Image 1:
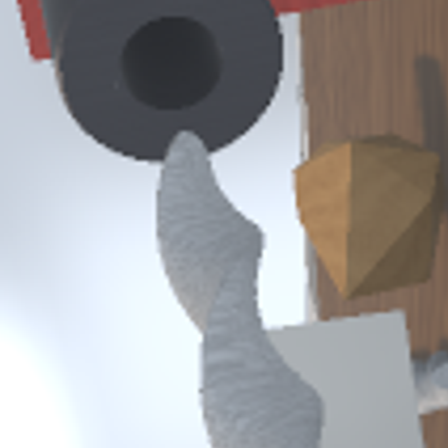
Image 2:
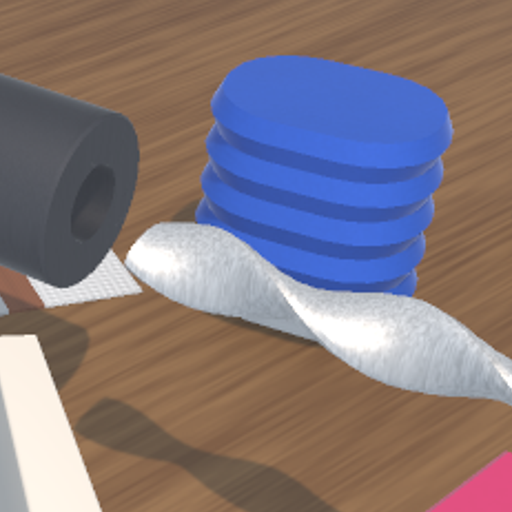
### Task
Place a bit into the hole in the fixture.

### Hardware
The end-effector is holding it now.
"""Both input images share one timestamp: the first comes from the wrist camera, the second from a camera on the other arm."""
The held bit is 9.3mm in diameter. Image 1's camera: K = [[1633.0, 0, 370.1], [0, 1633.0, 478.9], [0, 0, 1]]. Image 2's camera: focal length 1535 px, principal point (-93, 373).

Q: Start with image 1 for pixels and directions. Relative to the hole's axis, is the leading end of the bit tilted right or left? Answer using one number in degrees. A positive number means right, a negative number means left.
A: 0
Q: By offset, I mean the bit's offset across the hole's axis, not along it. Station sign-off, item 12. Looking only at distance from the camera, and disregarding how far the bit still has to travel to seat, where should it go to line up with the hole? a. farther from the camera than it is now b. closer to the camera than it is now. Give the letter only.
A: b
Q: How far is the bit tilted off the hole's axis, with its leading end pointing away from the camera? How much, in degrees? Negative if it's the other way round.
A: 0
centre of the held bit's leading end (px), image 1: (190, 174)
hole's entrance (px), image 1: (172, 64)
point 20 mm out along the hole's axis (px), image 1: (207, 175)
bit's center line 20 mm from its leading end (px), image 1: (229, 300)
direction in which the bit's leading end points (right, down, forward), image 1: [-0.24, -0.66, 0.71]
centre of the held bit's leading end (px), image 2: (145, 245)
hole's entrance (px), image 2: (93, 203)
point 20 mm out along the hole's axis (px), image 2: (244, 258)
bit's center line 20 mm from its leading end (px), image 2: (309, 306)
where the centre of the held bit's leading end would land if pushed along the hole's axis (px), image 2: (67, 216)
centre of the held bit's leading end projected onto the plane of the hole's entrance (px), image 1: (173, 117)
